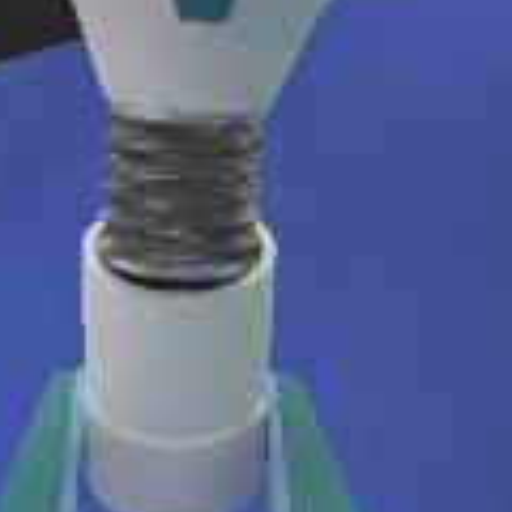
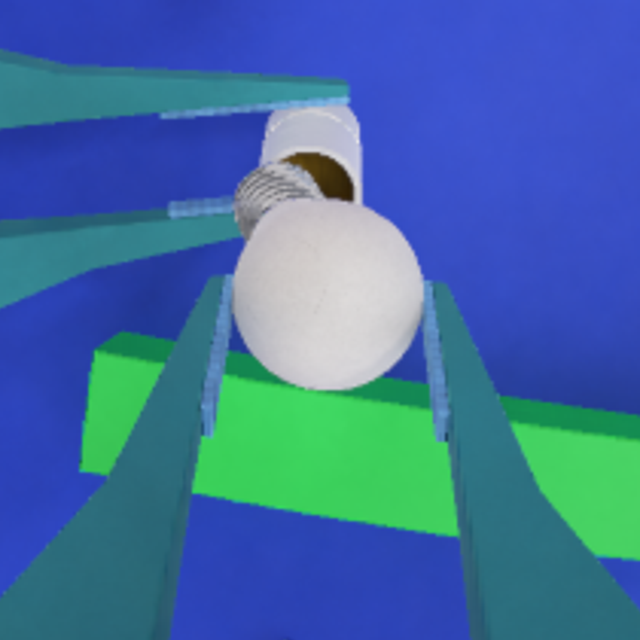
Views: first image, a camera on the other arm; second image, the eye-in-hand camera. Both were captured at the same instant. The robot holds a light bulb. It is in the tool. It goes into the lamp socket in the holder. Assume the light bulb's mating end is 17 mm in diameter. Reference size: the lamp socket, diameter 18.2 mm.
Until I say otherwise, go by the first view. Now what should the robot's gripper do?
Tilt the light bulb's back end 3 degrees left and 17 degrees to the near side, pivoting on its leading end. Move the light bulb 6.6 mm to the far side. Then guide it straight in.
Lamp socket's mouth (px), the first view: (179, 246)
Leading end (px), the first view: (176, 259)
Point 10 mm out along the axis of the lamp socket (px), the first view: (180, 165)
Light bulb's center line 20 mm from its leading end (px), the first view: (190, 68)
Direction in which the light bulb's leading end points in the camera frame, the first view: [-0.07, 0.97, 0.24]
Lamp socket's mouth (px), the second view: (308, 195)
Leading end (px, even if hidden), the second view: (274, 200)
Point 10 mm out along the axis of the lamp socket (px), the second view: (307, 217)
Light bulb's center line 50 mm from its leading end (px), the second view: (352, 338)
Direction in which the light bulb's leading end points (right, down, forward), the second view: [-0.32, -0.42, 0.85]
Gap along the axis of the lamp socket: 2.4 mm
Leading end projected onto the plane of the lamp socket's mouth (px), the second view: (274, 194)
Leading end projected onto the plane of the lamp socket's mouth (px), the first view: (176, 279)
